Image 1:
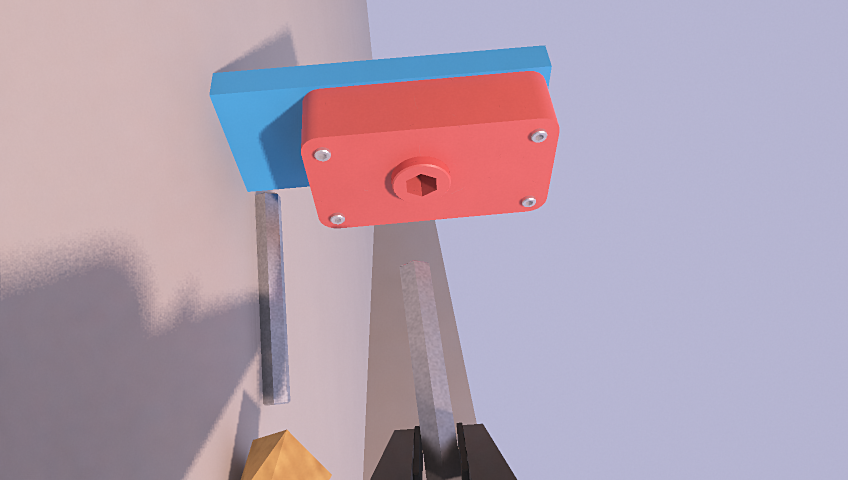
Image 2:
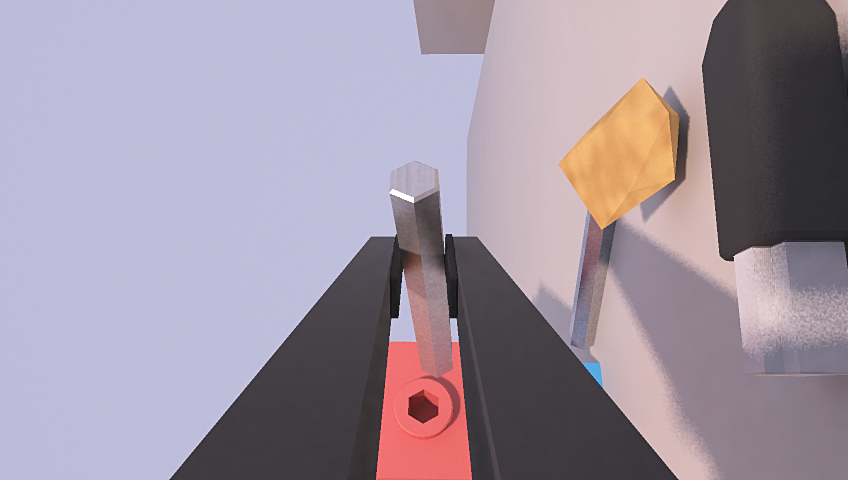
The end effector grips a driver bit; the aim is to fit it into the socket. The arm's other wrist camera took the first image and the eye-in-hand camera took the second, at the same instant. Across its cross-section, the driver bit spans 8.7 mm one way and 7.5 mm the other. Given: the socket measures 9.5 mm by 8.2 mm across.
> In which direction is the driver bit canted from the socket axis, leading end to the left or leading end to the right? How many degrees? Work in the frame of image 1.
Left, 2°

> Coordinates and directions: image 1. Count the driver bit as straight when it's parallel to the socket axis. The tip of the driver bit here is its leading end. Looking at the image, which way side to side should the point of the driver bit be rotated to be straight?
Right

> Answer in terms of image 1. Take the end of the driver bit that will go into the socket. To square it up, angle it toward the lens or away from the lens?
Away from the lens

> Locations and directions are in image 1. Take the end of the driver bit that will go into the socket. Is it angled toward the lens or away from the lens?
Toward the lens

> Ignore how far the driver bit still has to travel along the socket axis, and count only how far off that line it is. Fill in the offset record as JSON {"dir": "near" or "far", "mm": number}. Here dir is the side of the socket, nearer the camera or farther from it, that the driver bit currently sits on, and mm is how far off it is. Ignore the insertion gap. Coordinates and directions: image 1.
{"dir": "far", "mm": 4}

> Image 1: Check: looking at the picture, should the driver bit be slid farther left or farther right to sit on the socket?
Farther right

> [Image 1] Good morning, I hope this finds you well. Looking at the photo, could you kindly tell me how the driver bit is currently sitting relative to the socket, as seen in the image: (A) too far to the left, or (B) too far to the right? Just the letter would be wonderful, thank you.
A
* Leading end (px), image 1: (414, 267)
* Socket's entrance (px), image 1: (421, 185)
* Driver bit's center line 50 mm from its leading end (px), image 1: (443, 469)
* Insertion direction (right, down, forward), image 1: [-0.09, -0.81, 0.59]
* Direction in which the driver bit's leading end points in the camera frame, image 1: [-0.13, -0.84, 0.53]
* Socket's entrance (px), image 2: (423, 406)
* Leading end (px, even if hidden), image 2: (437, 362)
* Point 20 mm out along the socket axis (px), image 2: (420, 382)
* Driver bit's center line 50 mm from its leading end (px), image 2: (422, 244)
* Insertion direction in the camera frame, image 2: [0.03, 0.52, 0.86]
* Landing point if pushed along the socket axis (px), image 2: (438, 393)
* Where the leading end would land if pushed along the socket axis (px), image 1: (407, 195)
